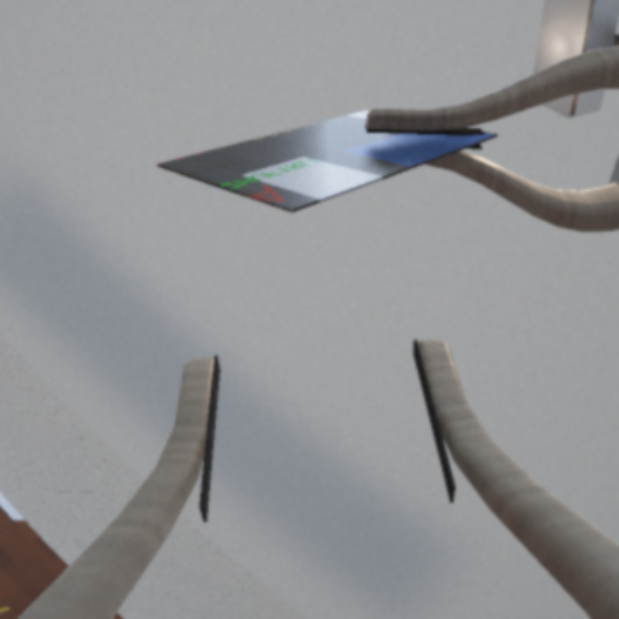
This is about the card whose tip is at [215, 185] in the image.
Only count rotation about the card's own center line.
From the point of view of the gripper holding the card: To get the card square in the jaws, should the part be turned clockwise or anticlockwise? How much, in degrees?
14.9° anticlockwise
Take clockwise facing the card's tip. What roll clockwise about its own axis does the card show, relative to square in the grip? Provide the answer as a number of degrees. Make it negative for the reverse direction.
-14.9
